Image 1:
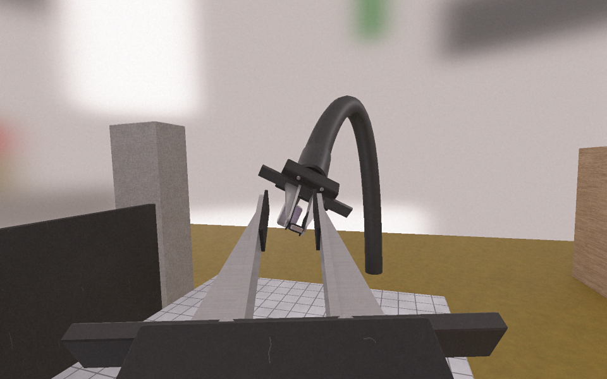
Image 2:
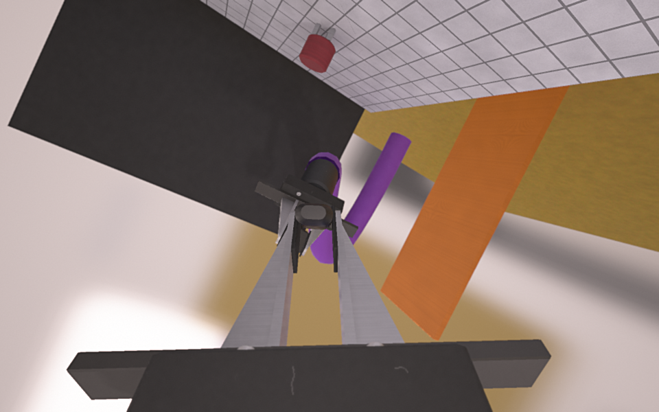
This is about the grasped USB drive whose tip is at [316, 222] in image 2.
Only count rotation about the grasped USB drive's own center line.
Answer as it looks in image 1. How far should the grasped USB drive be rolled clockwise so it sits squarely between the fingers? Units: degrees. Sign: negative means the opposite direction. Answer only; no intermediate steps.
4
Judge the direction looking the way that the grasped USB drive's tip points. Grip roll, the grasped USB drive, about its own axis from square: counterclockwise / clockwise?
Clockwise
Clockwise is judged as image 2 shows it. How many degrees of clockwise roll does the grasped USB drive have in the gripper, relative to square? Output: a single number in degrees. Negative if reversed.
4
